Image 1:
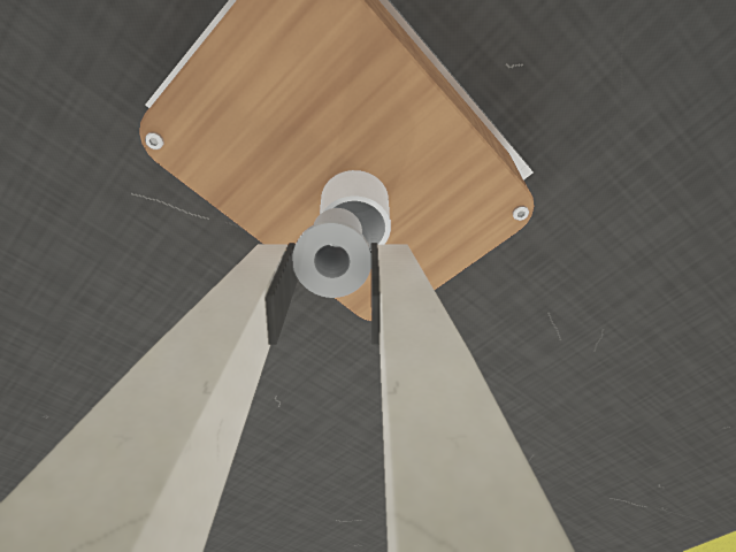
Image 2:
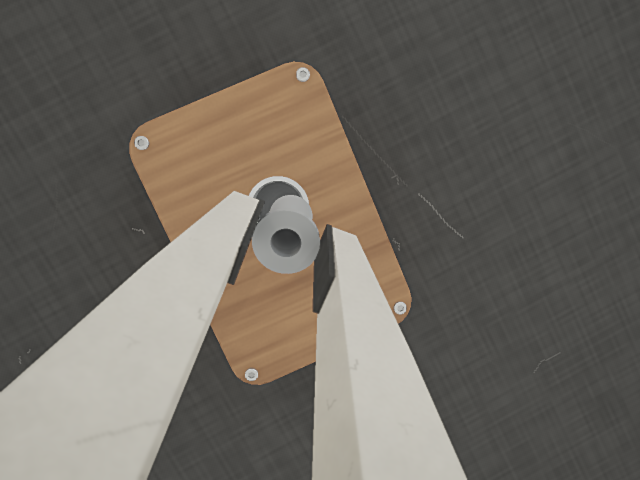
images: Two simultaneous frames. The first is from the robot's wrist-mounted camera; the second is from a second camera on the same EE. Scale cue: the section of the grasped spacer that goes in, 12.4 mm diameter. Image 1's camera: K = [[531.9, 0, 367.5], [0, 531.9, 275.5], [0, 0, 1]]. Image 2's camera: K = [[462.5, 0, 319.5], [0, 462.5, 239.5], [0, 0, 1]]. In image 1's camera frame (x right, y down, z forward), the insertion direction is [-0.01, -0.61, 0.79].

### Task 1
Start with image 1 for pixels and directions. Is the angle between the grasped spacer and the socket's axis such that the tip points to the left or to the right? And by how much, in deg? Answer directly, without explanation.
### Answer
right, 2°
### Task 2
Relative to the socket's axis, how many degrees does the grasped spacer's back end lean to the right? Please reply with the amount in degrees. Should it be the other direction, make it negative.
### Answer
-2
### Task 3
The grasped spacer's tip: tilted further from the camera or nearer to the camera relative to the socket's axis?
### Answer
further
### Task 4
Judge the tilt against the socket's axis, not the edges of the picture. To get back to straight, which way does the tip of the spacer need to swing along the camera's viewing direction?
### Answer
Toward the camera
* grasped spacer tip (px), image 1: (337, 232)
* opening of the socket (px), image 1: (354, 228)
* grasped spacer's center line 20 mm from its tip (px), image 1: (332, 259)
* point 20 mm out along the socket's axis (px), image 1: (354, 276)
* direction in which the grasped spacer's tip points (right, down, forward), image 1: [0.00, -0.37, 0.93]
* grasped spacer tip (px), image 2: (290, 215)
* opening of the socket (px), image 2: (278, 207)
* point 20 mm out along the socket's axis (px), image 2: (277, 210)
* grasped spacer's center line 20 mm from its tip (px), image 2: (286, 241)
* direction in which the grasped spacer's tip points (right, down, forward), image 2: [0.00, -0.37, 0.93]
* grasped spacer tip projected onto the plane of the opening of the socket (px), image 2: (290, 215)
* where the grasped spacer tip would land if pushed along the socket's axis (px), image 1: (337, 225)
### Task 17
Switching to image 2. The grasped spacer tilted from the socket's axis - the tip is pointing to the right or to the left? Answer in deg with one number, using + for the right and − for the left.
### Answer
+5
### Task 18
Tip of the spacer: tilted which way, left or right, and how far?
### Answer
5° to the right
